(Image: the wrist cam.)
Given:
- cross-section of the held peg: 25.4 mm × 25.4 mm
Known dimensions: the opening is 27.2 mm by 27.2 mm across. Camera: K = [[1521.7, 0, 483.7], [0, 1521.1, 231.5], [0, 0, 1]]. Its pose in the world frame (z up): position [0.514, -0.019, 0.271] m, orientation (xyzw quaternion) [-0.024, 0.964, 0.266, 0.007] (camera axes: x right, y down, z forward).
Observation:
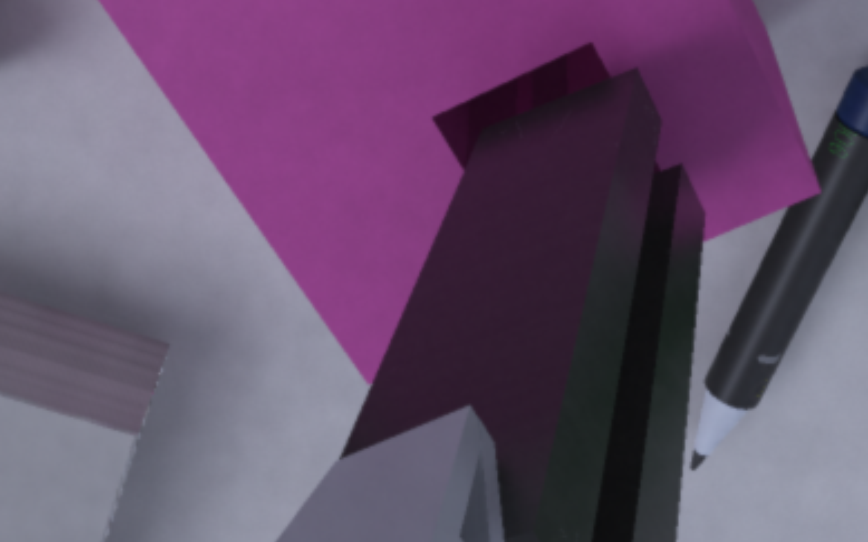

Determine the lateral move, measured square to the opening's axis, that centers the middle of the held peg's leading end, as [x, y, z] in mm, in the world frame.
[6.4, 0.3, 0.0]
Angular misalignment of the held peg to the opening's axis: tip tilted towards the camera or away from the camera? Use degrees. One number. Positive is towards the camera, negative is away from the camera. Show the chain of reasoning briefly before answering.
If it were straight, the held peg would be seen about 29° from end-on
It's seen about 25° from end-on
Its tail end leans 29 - 25 = 4° towards the camera, so its tip points away from the camera
=> -4
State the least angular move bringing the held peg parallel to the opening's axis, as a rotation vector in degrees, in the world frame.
[-3, -8, 0]
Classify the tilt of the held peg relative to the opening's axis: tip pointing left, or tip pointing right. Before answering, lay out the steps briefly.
Tip at (594, 171)
50 mm back along its center line: (551, 341)
If it were straight, that would be at (609, 367)
The difference has a component of 56.2 px left
At about 8.23 px/mm, that's 56.2 / 8.23 = 6.8 mm
Its tail end leans asin(6.8 / 50) = 8° that way, so its tip points right
=> Right
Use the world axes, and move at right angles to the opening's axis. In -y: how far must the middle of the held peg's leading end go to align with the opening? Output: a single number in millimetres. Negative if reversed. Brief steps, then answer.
Move right ≈ -6.4 mm, along [-0.99, -0.12, 0.00]
Move away from the camera ≈ -0.4 mm, along [-0.12, 0.99, 0.00]
y: -6.4 × -0.12 + -0.4 × 0.99 = 0.4 mm
=> -0.4
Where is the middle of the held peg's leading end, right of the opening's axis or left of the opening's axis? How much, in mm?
6.4 mm right
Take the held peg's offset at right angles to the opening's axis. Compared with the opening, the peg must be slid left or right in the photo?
Left
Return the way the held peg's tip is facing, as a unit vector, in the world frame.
[-0.14, 0.06, -0.99]
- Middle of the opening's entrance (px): (551, 151)
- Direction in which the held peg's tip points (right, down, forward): [0.17, -0.45, 0.88]
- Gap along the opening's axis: 6.5 mm
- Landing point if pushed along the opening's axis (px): (592, 151)
